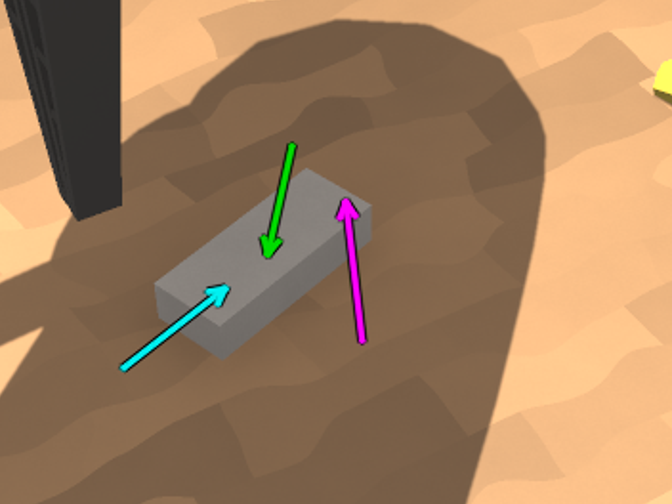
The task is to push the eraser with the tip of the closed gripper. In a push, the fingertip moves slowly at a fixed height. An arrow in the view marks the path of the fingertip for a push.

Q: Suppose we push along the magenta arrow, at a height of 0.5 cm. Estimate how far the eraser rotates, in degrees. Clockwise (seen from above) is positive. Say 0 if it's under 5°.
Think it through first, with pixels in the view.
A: The push goes from (362, 341) to (345, 201).
In the view, it goes mostly up.
The center of mass is at (266, 260).
The push's line passes right of the center of mass.
Pushing up, right of the center of mass, turns it counterclockwise.
Answer: -25
